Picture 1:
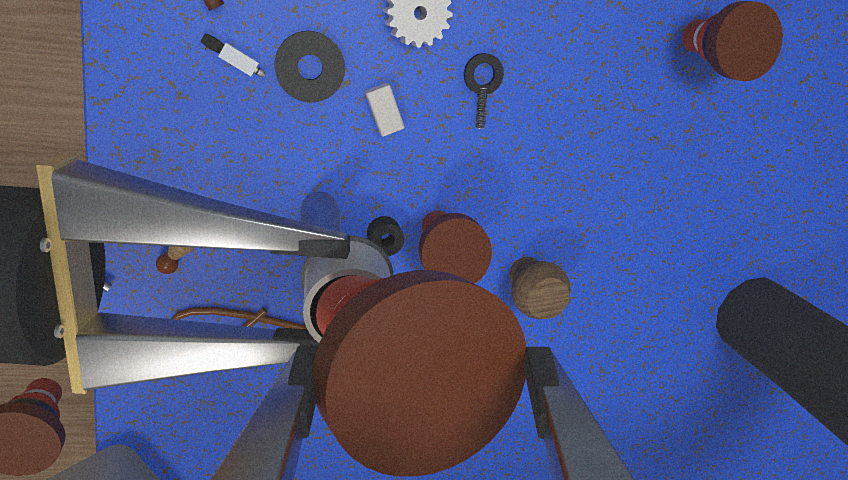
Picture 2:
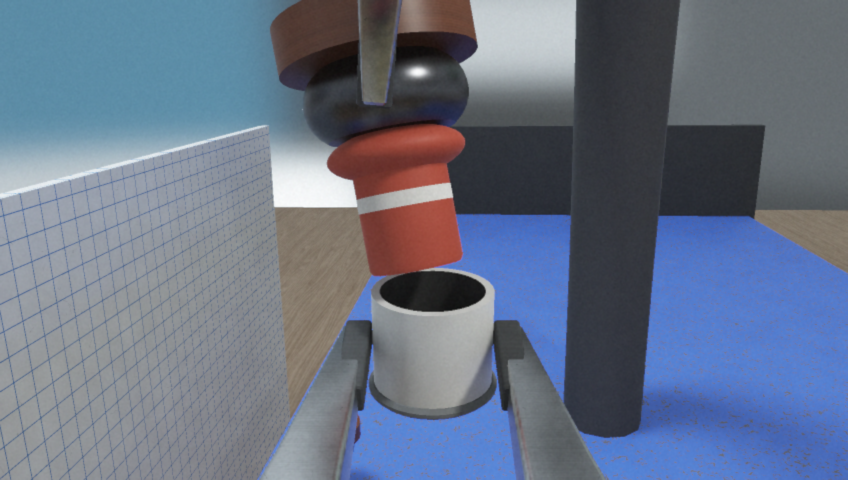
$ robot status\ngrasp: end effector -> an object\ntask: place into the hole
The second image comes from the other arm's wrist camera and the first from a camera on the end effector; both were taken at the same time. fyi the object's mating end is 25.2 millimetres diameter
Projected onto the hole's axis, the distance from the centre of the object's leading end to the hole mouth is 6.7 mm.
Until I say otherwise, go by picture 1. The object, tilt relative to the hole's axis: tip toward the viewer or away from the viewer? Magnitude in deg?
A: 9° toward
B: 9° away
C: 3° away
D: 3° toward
B
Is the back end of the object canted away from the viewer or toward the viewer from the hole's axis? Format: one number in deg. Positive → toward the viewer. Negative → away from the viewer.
9
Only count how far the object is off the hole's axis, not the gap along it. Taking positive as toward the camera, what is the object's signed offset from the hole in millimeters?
+4 mm
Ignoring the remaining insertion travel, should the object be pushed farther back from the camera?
Yes.
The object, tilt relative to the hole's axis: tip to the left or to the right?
Left
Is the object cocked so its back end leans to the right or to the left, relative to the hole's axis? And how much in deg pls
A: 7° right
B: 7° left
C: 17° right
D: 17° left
C
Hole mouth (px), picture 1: (351, 311)
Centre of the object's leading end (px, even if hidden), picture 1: (351, 310)
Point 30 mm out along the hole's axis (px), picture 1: (355, 356)
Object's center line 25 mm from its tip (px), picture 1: (376, 332)
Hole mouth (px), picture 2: (432, 289)
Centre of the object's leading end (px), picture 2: (417, 267)
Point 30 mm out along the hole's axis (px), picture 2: (432, 181)
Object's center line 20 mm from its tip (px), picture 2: (403, 193)
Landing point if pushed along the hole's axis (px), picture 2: (417, 290)
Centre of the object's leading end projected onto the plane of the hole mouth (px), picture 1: (350, 301)
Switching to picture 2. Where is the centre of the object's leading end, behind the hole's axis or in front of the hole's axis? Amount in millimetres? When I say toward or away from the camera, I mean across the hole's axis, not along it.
0 mm
